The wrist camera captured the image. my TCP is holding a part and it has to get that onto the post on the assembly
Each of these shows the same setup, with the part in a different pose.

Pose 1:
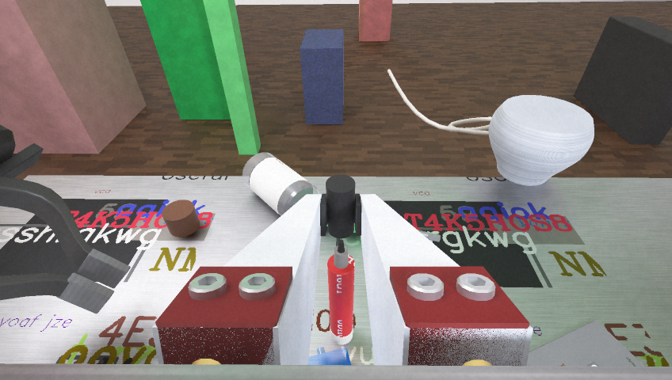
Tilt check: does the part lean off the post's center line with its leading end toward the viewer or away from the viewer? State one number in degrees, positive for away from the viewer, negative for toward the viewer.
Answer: 0
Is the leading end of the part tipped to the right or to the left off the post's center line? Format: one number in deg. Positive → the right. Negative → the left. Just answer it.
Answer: 0
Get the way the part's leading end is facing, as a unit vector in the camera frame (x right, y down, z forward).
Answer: [0.02, 0.77, 0.64]

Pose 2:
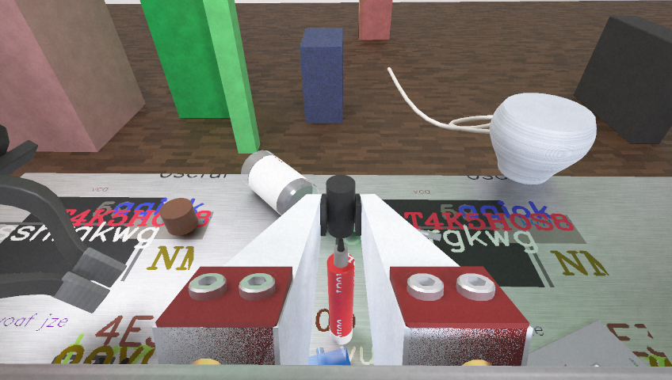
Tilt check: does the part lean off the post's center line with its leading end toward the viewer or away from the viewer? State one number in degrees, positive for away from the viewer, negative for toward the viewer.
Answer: 0
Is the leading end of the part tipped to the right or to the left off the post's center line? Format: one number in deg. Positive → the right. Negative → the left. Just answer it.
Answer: 0
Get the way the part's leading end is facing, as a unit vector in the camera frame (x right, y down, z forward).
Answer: [0.01, 0.77, 0.64]

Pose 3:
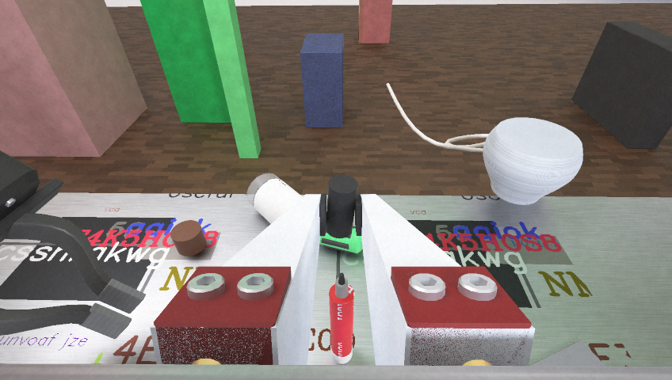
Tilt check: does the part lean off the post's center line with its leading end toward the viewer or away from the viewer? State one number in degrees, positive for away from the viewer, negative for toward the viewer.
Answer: 0
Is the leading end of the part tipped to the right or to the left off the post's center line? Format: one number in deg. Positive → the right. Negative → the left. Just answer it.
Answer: -4
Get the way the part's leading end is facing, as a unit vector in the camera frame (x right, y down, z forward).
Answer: [-0.06, 0.76, 0.64]

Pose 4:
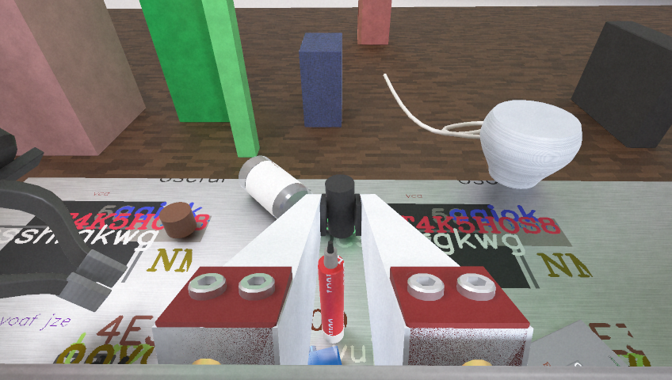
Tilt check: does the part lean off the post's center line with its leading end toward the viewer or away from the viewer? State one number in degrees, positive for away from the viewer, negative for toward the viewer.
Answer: 0
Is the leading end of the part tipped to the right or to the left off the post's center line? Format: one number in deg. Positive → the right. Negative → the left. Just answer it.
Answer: 2
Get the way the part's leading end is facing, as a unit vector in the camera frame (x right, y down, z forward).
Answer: [0.04, 0.77, 0.63]

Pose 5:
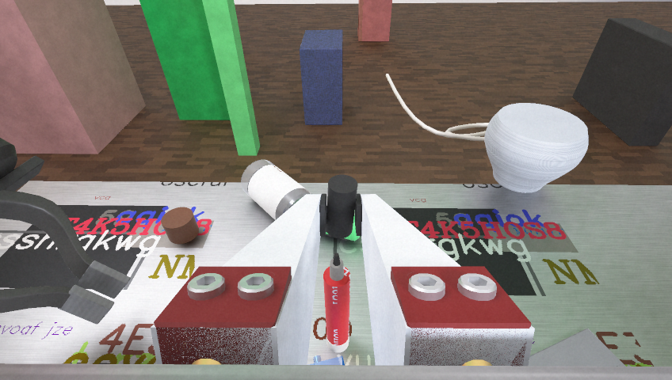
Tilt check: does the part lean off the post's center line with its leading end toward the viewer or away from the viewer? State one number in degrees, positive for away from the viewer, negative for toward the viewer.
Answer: 0
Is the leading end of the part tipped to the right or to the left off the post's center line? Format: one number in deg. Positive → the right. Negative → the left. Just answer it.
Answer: -4
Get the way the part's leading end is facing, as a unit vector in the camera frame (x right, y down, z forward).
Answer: [-0.05, 0.76, 0.64]

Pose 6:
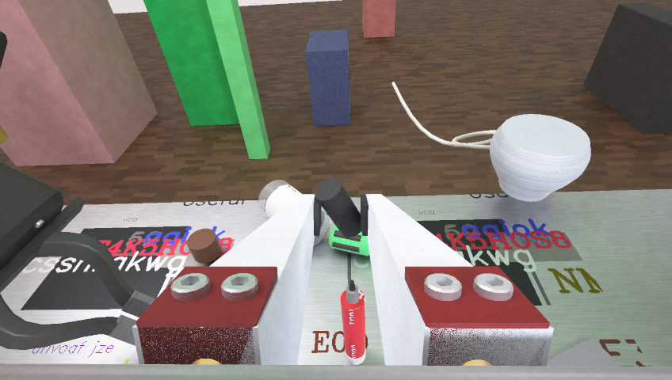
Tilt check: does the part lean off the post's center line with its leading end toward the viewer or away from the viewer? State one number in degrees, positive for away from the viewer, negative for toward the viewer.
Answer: 5
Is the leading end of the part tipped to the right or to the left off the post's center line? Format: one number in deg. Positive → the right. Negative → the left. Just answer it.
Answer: 21
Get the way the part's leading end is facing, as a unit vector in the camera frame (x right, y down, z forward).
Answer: [0.41, 0.64, 0.65]

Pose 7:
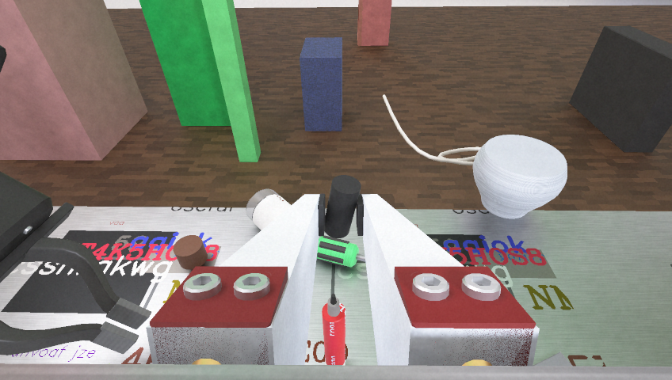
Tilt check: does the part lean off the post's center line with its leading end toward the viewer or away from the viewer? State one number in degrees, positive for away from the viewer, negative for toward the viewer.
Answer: 1
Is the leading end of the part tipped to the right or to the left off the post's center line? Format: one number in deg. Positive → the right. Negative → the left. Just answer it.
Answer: -10
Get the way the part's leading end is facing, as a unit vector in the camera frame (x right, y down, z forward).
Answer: [-0.16, 0.75, 0.64]

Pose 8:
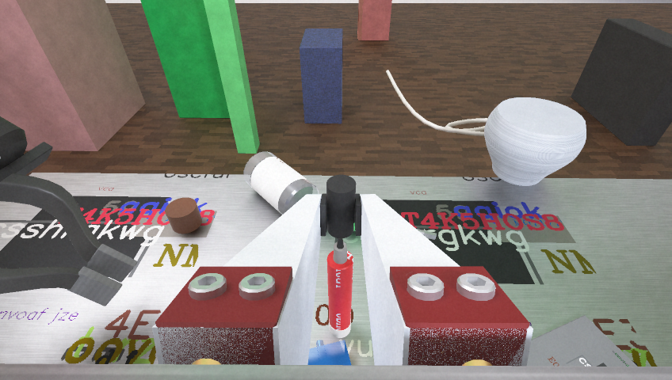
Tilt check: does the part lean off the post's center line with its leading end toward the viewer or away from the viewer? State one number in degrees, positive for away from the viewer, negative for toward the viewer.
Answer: 0
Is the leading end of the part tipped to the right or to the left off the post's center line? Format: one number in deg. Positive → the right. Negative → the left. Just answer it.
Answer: 0
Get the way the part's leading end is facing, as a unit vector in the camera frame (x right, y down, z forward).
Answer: [0.00, 0.77, 0.64]
